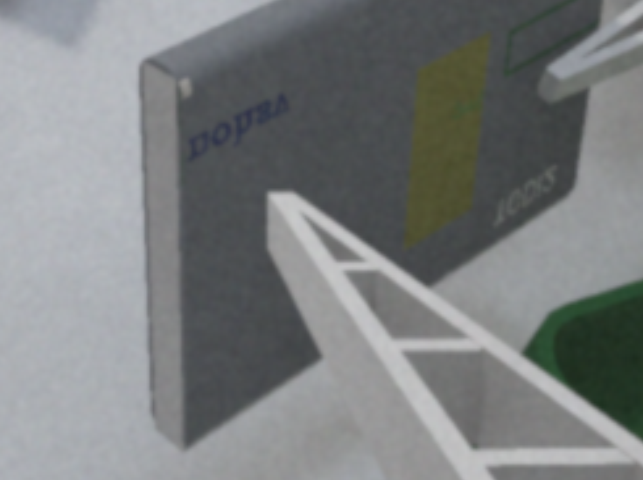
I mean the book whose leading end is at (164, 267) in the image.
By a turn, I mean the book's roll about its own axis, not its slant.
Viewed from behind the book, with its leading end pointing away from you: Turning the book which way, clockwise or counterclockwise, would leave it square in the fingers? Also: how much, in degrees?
counterclockwise, 19°

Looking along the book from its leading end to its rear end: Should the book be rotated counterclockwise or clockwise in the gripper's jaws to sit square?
clockwise

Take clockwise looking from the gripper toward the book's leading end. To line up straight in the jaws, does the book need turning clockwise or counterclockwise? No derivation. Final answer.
counterclockwise

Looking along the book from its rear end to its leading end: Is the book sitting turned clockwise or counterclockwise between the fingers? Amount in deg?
clockwise, 19°
